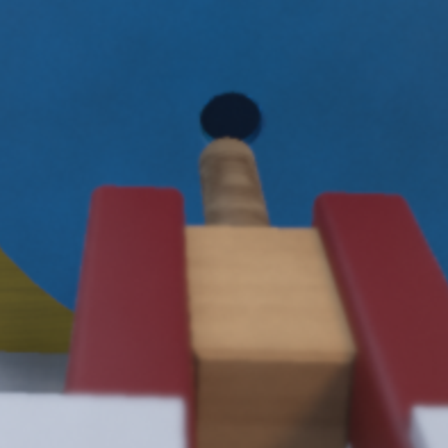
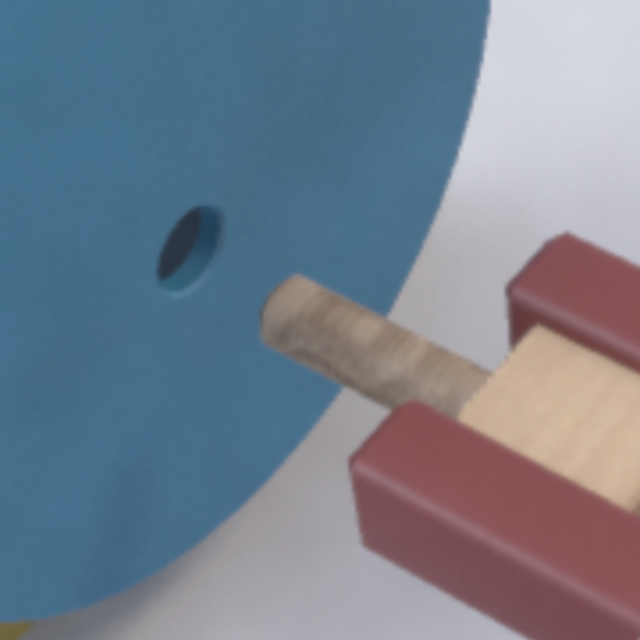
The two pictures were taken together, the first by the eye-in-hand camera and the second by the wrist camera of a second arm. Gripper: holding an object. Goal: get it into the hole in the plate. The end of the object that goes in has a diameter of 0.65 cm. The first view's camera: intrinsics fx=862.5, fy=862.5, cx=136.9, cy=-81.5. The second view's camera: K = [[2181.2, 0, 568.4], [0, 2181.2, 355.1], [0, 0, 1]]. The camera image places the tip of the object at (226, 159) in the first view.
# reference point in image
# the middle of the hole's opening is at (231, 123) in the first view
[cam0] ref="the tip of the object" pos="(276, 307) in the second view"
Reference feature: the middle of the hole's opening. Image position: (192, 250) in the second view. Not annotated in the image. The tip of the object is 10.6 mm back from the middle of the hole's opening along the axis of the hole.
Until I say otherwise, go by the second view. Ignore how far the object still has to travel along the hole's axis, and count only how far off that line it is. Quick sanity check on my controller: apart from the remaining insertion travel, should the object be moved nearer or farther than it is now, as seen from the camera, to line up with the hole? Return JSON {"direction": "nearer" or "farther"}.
{"direction": "farther"}

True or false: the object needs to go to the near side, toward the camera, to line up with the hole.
False

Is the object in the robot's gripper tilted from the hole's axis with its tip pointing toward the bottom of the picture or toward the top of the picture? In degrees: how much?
down, 0.3°

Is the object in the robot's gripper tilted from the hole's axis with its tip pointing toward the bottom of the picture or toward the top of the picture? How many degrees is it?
down, 0.3°
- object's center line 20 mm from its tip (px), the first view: (244, 267)
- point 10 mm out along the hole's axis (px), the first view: (238, 162)
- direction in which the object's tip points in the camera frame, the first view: [0.01, -0.24, 0.97]
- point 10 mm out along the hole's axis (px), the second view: (283, 298)
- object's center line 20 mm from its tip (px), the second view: (473, 408)
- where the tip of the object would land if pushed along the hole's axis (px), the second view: (179, 256)
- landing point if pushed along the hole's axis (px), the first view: (219, 118)
